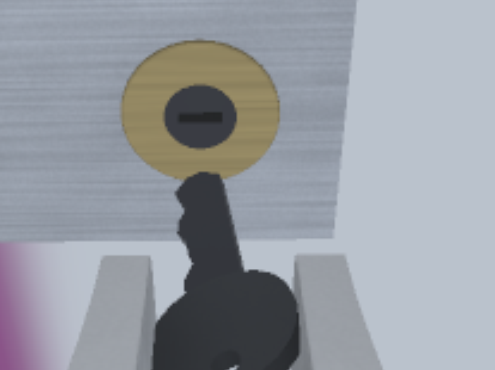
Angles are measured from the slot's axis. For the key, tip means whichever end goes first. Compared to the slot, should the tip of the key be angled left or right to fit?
Right.
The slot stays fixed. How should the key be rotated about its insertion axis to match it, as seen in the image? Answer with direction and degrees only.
clockwise 23 degrees
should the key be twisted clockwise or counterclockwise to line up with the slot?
clockwise
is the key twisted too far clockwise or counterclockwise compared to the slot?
counterclockwise
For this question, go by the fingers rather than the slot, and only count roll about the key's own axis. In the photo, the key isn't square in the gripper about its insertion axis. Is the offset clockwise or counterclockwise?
Counterclockwise
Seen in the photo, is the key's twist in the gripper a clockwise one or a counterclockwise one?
It's a counterclockwise twist.
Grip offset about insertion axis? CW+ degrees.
-23°
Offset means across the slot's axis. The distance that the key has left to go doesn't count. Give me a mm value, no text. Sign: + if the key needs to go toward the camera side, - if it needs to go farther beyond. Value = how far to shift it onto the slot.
-5.0
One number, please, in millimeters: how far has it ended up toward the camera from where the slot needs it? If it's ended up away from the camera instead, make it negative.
+5.0 mm
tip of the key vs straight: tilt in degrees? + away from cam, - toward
+4°
